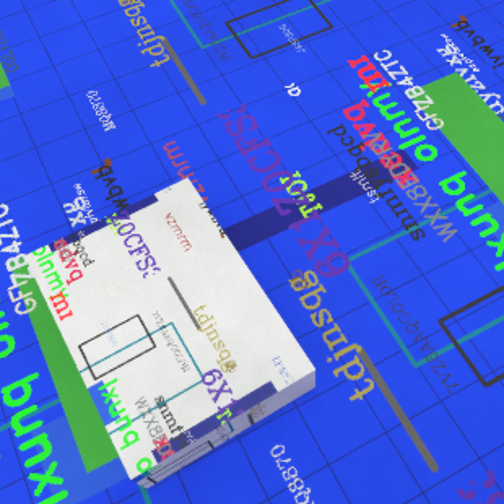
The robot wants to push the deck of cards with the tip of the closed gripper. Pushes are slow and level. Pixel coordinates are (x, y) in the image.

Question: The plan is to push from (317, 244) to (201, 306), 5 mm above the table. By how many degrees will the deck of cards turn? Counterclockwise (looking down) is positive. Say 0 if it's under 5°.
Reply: 0
